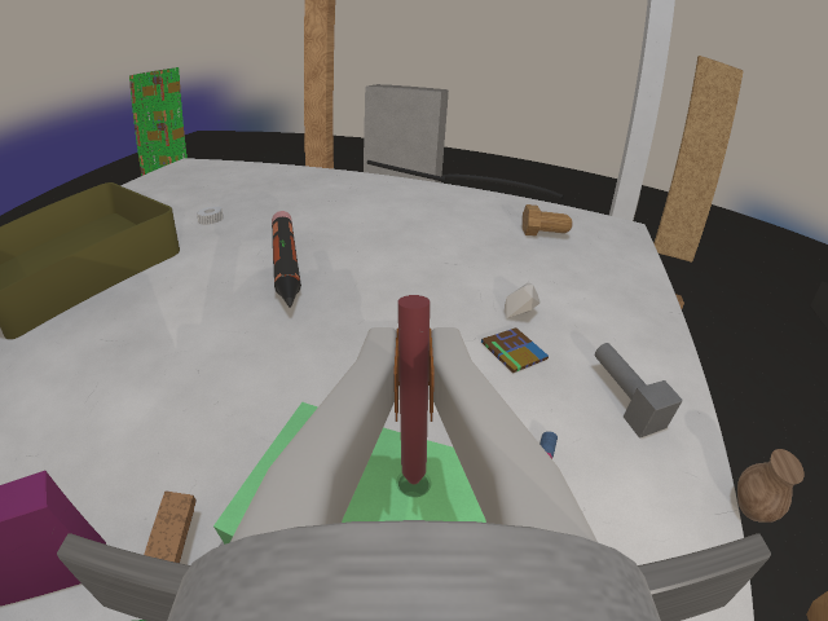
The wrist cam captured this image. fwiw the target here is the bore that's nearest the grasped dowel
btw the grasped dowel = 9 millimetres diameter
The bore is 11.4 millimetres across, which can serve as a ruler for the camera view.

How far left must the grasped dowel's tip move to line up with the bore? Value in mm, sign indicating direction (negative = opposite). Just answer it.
0.0
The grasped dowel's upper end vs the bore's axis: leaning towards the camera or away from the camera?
Away
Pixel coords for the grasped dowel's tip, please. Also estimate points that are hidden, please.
[413, 480]
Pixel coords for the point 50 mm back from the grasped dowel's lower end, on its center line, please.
[413, 369]
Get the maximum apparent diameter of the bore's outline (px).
30 px
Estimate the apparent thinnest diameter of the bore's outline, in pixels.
25 px
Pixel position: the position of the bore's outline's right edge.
[428, 484]
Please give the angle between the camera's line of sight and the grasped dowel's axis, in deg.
41°
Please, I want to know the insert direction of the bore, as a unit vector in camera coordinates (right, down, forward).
[-0.06, 0.83, 0.56]
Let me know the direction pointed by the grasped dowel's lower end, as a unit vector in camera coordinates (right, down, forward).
[0.00, 0.90, 0.45]
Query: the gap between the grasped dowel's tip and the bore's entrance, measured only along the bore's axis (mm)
1.5 mm
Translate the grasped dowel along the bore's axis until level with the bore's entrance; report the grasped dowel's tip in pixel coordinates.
[413, 482]
